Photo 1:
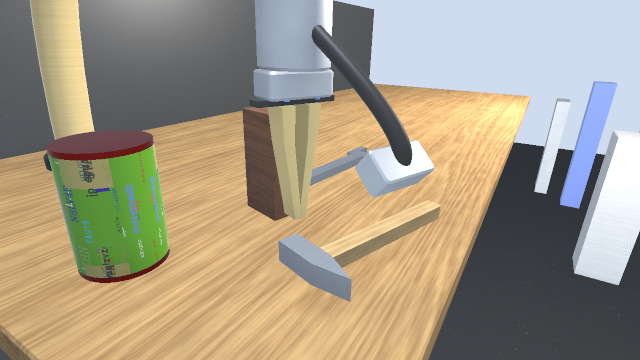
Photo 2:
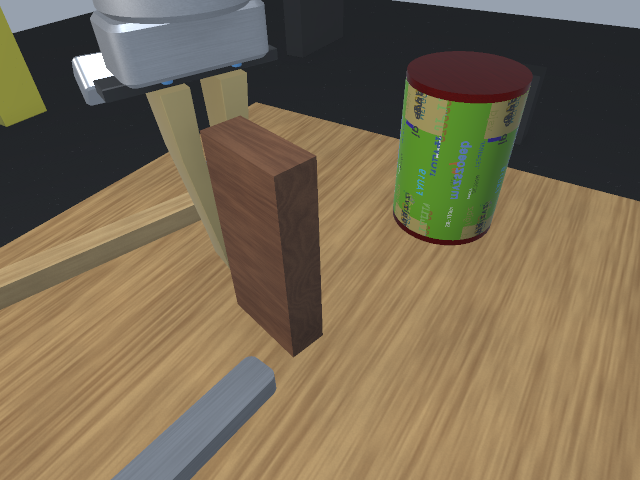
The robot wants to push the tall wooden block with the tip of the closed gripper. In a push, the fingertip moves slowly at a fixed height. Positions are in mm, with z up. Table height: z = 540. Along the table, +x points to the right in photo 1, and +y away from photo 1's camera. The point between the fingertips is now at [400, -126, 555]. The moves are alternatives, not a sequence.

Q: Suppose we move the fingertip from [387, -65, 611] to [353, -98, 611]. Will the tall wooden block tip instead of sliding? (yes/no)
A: yes

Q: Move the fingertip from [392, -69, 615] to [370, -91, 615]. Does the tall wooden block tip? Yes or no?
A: Yes

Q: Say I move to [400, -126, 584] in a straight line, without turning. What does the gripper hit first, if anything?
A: Nothing

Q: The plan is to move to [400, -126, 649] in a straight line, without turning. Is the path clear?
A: Yes.
